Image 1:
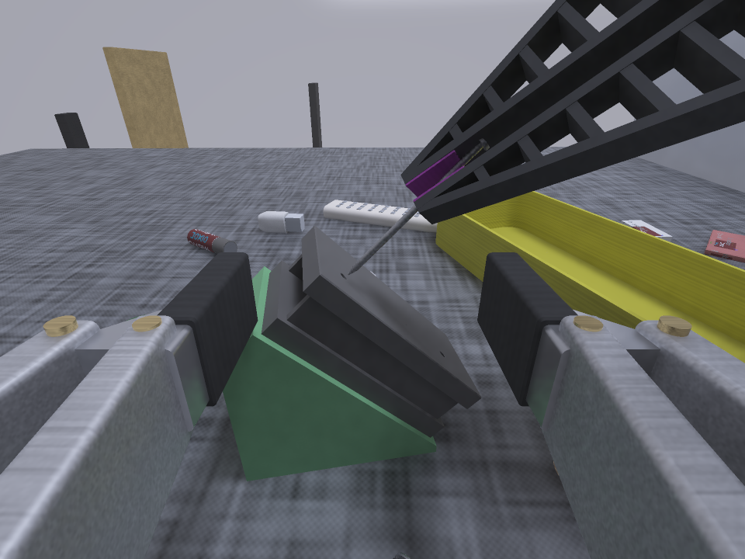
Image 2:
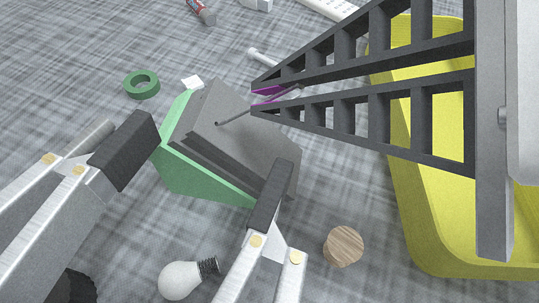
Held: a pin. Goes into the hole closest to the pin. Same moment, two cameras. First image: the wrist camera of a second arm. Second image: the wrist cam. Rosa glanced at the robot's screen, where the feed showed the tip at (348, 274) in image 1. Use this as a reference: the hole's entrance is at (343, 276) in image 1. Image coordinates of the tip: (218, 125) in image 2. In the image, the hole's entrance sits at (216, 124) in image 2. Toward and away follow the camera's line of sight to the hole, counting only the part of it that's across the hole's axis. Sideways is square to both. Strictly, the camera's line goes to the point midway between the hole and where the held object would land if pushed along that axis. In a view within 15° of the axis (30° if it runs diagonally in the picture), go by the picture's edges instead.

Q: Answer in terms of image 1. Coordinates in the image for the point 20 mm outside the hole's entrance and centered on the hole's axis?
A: (387, 233)
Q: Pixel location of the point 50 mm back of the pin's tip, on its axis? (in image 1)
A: (466, 158)
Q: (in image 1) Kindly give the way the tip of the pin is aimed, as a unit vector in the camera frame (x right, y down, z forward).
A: [-0.70, 0.67, 0.24]
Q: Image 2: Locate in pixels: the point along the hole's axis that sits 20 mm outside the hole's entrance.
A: (241, 111)
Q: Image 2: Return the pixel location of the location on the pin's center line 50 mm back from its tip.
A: (289, 89)
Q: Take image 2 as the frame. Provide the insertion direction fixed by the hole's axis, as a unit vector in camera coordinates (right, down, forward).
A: [-0.73, 0.25, 0.64]
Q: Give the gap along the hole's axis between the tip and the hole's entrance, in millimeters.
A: 1.8 mm
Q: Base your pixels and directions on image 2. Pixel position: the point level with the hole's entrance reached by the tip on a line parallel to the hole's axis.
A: (216, 126)
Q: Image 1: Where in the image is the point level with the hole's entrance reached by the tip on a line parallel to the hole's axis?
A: (344, 278)
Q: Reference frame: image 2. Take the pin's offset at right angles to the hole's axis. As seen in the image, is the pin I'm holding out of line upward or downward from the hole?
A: downward
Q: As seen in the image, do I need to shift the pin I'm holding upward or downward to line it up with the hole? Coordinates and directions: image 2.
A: upward
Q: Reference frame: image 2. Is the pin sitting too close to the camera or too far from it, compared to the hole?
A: Too close
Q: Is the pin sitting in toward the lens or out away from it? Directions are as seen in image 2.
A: in
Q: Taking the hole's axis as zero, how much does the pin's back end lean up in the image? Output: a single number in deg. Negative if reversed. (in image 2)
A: 0
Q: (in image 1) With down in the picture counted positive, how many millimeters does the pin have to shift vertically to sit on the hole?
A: -0.7 mm
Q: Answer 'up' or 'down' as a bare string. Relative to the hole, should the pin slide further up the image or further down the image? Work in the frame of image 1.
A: up
